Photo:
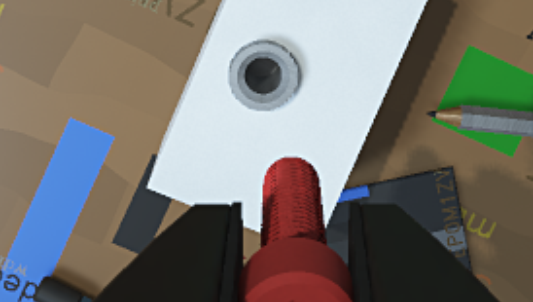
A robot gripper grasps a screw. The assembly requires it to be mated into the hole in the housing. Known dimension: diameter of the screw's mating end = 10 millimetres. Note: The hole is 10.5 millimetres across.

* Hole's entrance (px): (263,77)
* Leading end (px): (291,181)
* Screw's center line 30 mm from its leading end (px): (294,269)
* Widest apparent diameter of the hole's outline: 38 px
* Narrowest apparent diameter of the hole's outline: 37 px
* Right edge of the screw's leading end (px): (318,181)
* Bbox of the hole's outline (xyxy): [244, 58, 282, 95]
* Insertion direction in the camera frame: [-0.06, -0.12, 0.99]
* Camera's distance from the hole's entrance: 24.0 cm
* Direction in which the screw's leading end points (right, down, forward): [-0.02, -0.21, 0.98]

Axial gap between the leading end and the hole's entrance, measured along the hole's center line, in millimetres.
Can't tell exactly when looking along the axis: about 75 to 100 mm. A side view would settle it.
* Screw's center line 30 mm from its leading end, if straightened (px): (302,251)
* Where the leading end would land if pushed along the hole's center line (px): (275,76)

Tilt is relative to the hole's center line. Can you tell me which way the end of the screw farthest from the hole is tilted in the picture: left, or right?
Left

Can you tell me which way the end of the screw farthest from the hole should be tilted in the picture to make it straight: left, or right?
Right

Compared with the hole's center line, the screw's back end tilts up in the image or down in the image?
Down

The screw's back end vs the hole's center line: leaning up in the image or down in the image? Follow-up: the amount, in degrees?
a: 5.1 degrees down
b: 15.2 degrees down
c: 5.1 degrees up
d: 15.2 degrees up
a

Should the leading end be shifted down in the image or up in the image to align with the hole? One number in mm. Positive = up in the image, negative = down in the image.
-0.1
